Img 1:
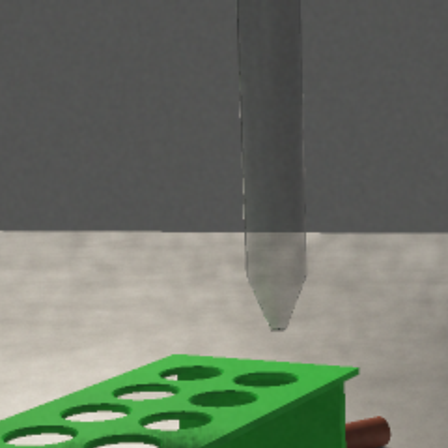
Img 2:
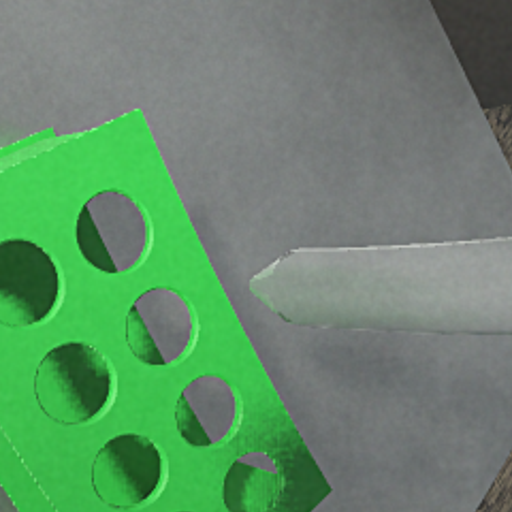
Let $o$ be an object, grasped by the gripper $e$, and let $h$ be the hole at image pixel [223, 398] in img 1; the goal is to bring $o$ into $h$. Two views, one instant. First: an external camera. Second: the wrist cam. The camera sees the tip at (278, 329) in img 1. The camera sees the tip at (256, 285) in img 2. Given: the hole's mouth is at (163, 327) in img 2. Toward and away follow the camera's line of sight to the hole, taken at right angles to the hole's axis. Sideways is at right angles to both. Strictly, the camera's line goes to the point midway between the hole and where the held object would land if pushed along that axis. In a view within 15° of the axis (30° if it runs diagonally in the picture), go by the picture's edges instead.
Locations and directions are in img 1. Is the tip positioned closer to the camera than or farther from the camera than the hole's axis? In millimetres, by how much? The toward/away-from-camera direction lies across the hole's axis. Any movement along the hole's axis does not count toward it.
Closer, 3.9 mm

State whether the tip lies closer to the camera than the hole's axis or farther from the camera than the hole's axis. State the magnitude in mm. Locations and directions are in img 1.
Closer, 3.9 mm

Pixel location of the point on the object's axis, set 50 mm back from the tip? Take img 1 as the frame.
(272, 125)

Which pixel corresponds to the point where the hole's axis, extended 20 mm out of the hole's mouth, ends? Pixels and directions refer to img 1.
(220, 321)

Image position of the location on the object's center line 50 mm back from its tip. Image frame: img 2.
(454, 288)

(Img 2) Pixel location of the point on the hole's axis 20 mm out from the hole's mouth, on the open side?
(219, 338)

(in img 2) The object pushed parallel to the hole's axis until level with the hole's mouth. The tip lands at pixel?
(205, 281)

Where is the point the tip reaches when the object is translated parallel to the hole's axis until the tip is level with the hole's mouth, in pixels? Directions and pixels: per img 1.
(280, 399)
